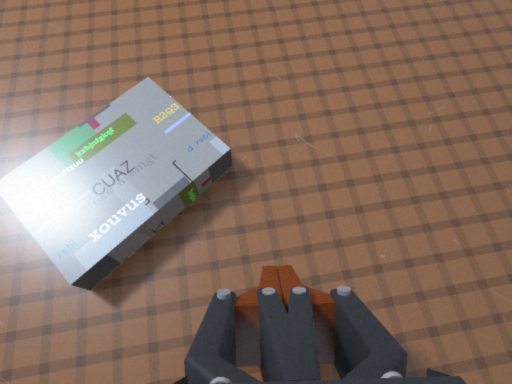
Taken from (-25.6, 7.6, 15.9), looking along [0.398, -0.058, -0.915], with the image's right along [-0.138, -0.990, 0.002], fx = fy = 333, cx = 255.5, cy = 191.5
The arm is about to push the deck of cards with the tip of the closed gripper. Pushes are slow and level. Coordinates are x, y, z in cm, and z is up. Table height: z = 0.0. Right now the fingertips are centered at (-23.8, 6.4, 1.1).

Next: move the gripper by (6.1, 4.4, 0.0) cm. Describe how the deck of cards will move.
It slides, and turns counterclockwise by about 20° (seen from above).
